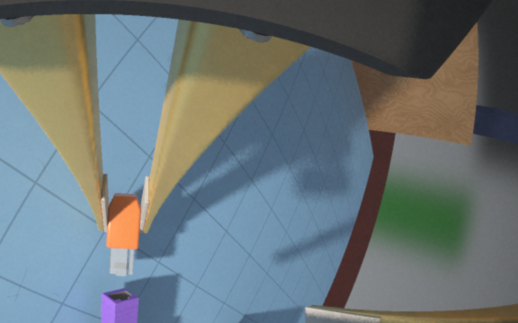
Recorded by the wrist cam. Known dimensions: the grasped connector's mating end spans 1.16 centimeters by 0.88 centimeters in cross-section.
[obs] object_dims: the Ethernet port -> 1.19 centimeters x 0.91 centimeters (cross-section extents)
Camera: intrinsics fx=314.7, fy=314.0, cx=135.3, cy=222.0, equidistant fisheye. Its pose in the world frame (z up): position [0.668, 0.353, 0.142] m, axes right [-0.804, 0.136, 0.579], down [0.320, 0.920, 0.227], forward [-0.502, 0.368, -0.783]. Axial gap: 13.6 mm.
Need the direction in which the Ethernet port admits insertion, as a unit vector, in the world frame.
[0.24, 0.97, 0.00]
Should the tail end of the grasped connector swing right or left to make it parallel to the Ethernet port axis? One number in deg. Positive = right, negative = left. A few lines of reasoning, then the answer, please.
Leading end at [121, 272]
30 mm back along its center line: [124, 215]
If it were straight, that would be at [124, 215]
The difference has a component of 0.0 px left
At about 2.04 px/mm, that's 0.0 / 2.04 = 0.0 mm
Its tail end leans asin(0.0 / 30) = 0° that way
Answer: 0
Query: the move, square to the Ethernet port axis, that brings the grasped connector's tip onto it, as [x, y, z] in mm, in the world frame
[0.0, 0.0, 0.0]
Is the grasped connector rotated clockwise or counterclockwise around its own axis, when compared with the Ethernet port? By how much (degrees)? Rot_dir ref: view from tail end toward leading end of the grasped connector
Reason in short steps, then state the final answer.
Across its leading end, its midline runs from [110, 271] to [132, 272]
Matched to the Ethernet port, that would run from [111, 274] to [130, 270]
So it's rolled about 34° clockwise
Answer: Clockwise, 34°
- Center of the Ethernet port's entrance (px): [120, 295]
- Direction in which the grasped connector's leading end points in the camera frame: [-0.06, 0.97, 0.24]
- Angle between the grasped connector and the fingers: 54°
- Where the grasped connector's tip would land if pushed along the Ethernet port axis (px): [120, 295]
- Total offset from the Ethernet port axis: 0.0 mm
